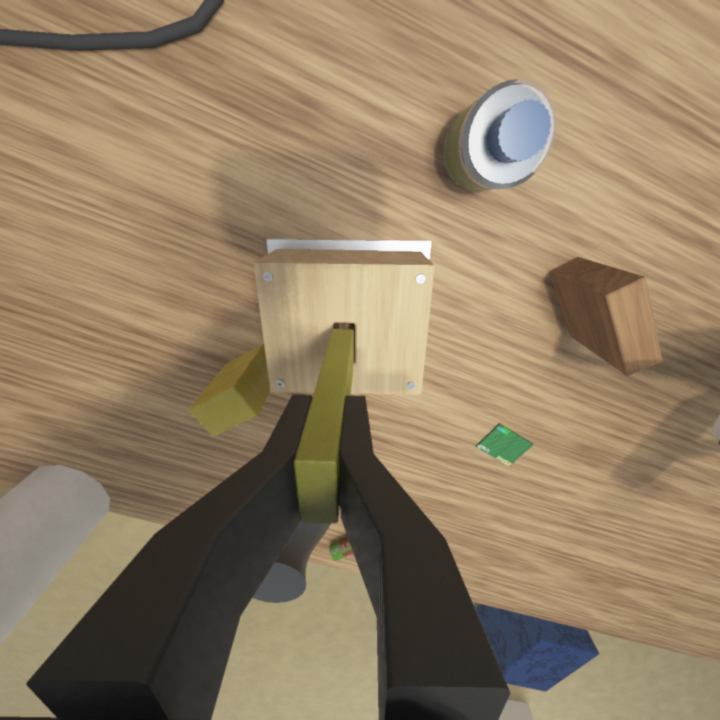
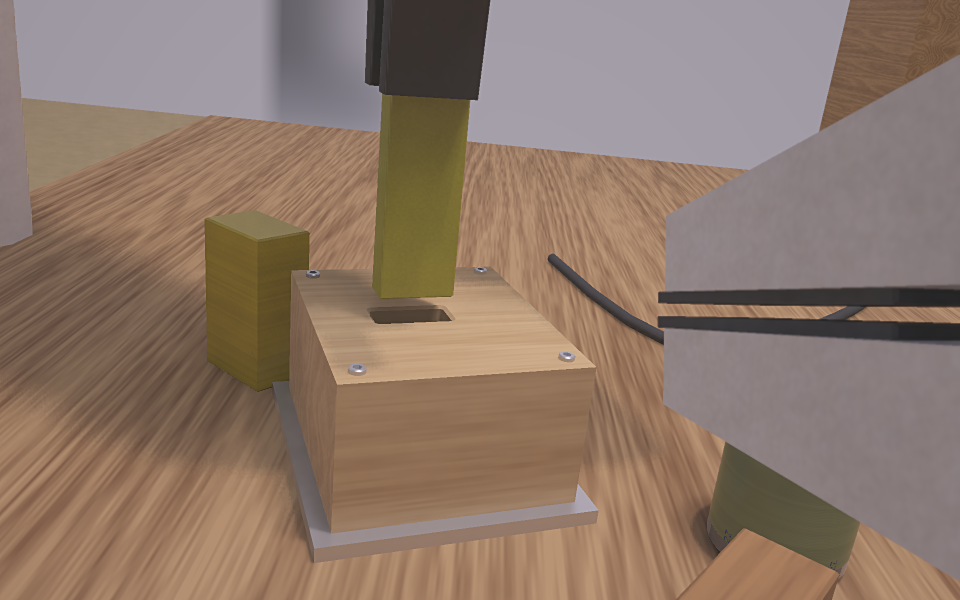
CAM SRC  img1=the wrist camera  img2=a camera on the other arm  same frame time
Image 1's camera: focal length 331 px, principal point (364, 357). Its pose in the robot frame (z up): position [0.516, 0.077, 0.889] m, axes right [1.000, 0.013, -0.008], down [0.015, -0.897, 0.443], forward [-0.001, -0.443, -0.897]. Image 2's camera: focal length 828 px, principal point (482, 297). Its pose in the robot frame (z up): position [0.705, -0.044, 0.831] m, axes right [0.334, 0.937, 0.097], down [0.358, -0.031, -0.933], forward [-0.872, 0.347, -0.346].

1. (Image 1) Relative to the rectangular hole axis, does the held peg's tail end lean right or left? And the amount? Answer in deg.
left, 1 degree
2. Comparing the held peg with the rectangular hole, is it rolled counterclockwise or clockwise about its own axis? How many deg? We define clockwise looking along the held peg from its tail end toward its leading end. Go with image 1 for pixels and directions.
0 degrees
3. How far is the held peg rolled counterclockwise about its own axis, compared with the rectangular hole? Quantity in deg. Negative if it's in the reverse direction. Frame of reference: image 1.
0
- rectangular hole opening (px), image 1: (344, 344)
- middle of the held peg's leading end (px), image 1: (343, 350)
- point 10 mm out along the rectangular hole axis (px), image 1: (342, 353)
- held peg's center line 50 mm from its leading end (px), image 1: (330, 418)
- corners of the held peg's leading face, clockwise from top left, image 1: (331, 328), (353, 329), (353, 370), (333, 369)
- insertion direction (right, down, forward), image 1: [0.01, -0.44, 0.90]
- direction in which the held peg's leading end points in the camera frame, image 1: [0.02, -0.44, 0.90]
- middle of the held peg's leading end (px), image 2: (412, 292)
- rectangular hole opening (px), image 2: (410, 314)
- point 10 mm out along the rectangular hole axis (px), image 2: (413, 279)
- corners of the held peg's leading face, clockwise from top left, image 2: (371, 287), (443, 285), (453, 297), (379, 299)
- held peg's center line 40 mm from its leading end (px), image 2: (423, 141)
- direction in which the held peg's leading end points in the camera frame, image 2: [-0.09, 0.94, 0.34]
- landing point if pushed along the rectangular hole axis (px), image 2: (411, 313)
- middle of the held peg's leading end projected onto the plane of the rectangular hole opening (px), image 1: (343, 344)
